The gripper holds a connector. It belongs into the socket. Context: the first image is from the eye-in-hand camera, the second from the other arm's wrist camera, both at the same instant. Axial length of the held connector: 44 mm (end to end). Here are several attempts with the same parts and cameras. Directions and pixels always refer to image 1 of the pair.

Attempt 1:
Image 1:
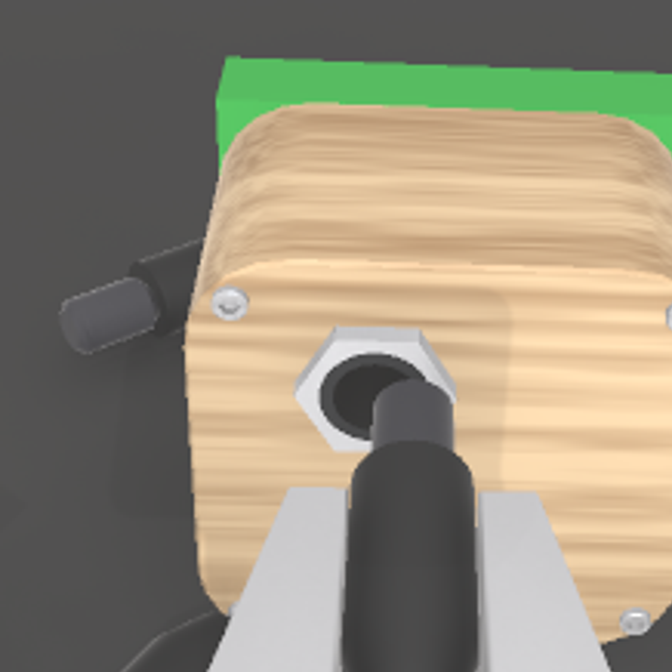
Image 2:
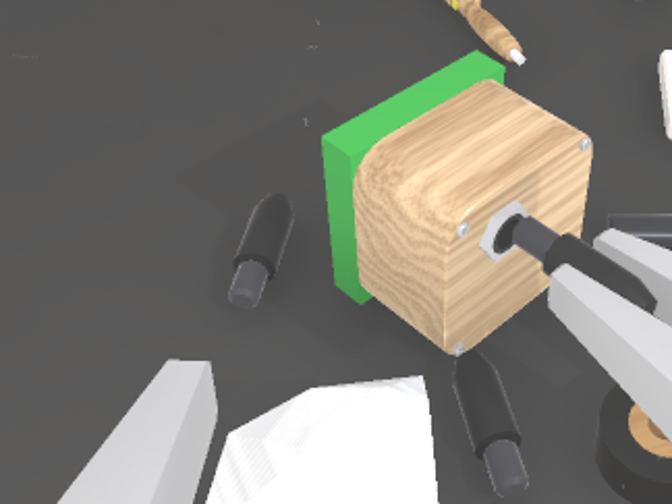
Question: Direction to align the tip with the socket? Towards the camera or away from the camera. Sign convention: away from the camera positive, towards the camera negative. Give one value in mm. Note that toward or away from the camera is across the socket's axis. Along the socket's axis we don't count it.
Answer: -0.6
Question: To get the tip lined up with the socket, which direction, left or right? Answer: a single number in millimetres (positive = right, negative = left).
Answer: -4.3
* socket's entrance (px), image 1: (375, 397)

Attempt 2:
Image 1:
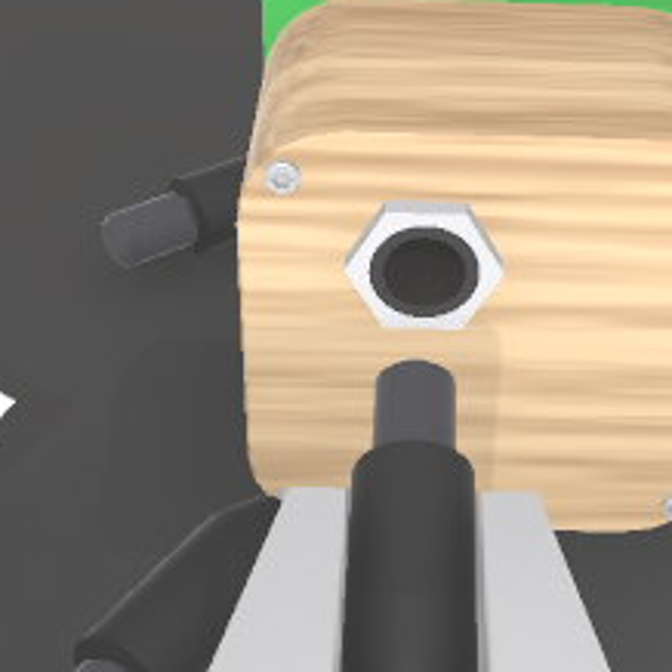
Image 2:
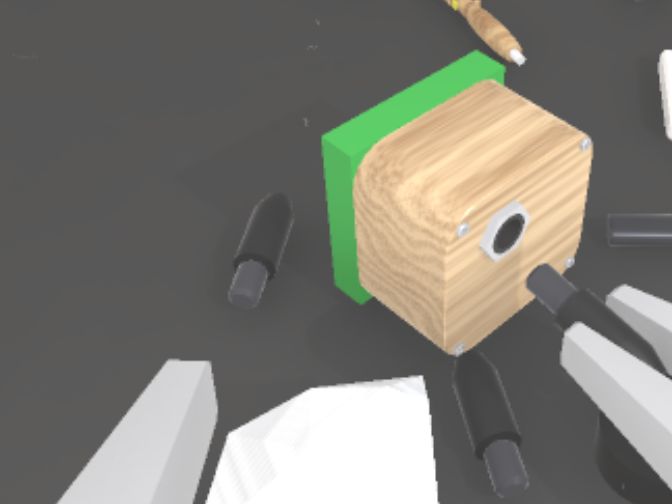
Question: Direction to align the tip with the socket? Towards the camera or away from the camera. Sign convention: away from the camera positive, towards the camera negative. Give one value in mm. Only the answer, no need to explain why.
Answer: -7.0
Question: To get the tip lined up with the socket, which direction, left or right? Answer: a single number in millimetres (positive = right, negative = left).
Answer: 0.9
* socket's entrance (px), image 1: (424, 272)

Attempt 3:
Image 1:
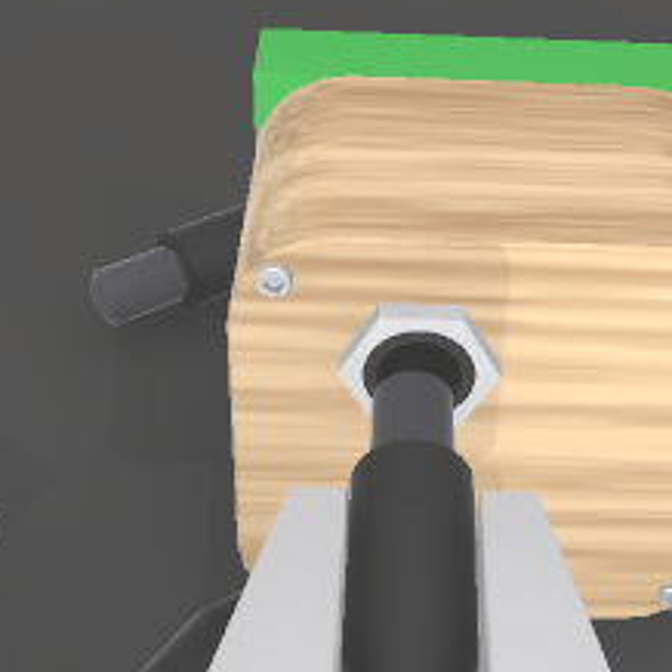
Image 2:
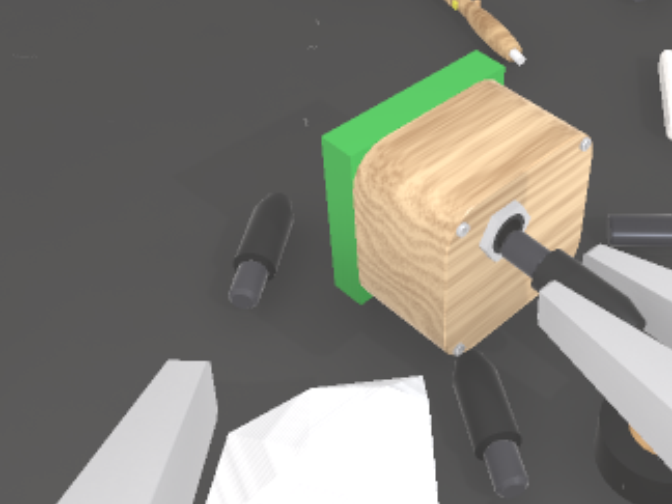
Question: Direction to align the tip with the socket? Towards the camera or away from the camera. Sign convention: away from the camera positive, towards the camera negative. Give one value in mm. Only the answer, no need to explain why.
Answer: -1.9
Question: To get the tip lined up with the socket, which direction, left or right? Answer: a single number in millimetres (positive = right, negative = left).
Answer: 0.7
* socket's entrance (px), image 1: (419, 375)

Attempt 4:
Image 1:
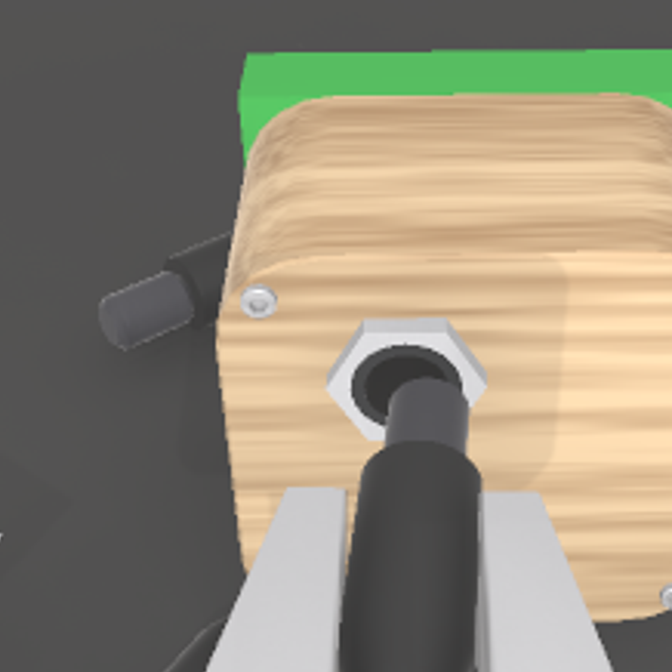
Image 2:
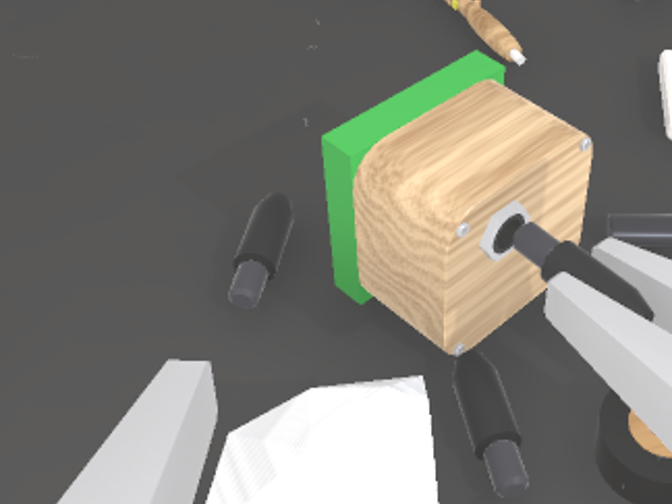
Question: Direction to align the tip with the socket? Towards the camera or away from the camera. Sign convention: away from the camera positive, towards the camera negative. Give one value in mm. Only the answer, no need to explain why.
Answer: -0.1
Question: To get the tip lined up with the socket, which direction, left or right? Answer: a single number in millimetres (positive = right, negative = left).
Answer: -2.7
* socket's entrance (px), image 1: (406, 388)
